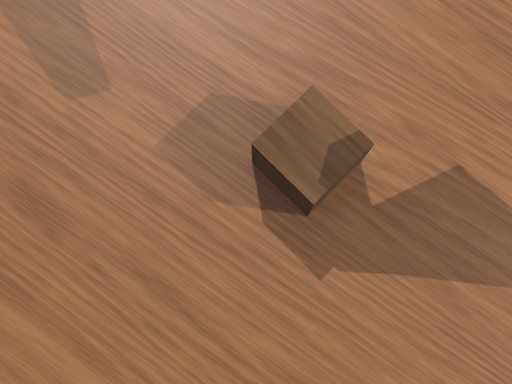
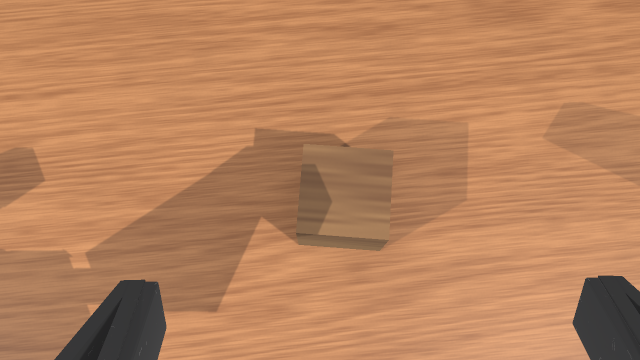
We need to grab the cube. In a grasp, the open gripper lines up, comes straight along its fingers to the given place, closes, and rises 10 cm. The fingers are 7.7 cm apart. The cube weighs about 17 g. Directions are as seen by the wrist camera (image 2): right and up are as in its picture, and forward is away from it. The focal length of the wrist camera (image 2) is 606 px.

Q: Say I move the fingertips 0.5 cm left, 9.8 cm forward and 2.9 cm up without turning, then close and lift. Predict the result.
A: It's held firmly, and lifts cleanly.
